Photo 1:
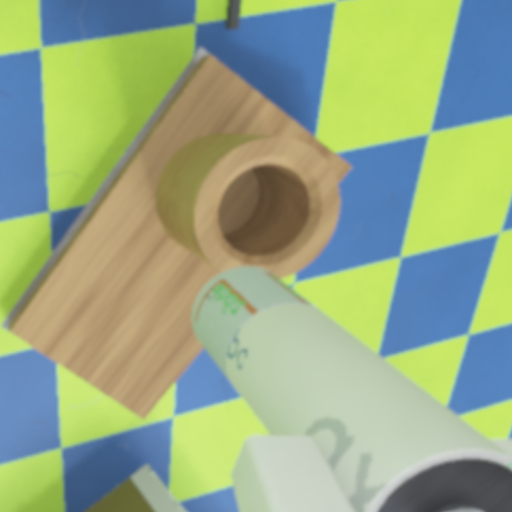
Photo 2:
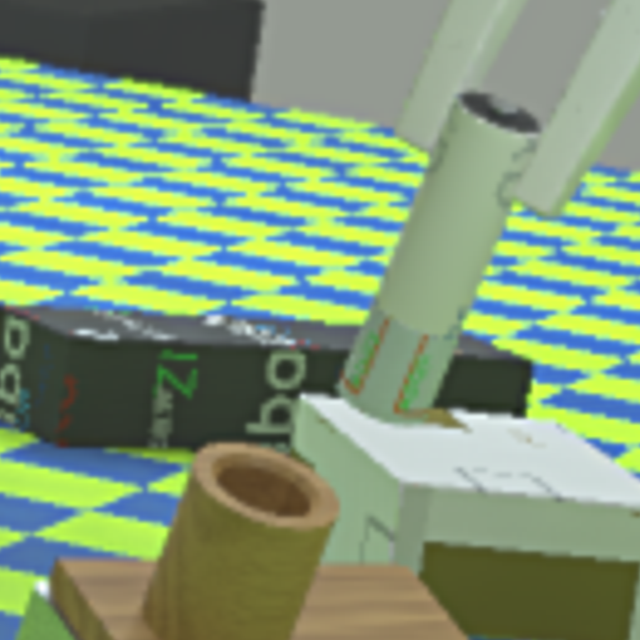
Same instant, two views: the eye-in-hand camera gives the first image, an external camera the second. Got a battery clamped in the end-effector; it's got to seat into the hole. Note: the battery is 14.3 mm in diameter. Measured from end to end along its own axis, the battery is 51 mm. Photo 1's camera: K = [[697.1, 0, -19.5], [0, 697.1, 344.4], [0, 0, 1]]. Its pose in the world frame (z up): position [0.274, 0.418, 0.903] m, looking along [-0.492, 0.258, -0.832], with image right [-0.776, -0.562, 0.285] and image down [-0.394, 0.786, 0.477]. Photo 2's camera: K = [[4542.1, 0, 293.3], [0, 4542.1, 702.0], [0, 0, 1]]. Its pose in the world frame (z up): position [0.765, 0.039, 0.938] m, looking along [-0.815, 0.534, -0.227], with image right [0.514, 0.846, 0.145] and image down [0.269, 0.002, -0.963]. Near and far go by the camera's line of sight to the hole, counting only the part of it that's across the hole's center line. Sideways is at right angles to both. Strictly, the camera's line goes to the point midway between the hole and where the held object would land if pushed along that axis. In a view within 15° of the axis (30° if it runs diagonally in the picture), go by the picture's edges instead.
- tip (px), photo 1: (239, 311)
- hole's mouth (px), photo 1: (267, 212)
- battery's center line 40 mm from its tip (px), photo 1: (385, 459)
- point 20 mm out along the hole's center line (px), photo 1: (324, 231)
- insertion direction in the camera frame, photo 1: [0.00, -0.31, 0.95]
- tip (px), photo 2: (380, 405)
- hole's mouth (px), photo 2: (266, 485)
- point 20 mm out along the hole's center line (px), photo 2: (308, 374)
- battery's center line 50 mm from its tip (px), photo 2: (500, 111)
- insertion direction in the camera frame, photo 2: [-0.31, 0.81, 0.49]
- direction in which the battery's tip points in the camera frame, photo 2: [-0.35, 0.84, 0.42]
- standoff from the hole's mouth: 14.9 mm
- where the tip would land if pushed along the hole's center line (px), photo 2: (349, 487)
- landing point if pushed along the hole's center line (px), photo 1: (208, 288)

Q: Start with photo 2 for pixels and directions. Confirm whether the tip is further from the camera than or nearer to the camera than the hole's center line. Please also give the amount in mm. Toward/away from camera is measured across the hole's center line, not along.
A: further, 9.3 mm

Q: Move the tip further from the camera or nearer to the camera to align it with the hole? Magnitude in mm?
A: nearer, 9.3 mm

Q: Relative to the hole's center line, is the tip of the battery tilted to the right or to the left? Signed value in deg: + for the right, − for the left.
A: -1.2

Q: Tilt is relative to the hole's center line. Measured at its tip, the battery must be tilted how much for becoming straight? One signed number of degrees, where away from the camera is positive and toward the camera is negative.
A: +5.1°

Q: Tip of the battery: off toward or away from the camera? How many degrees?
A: Toward, 5.1°

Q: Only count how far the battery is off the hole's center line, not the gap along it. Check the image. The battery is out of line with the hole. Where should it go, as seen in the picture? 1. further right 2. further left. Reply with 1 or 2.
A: 2

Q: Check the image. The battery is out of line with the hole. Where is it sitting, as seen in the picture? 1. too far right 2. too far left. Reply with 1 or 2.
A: 1
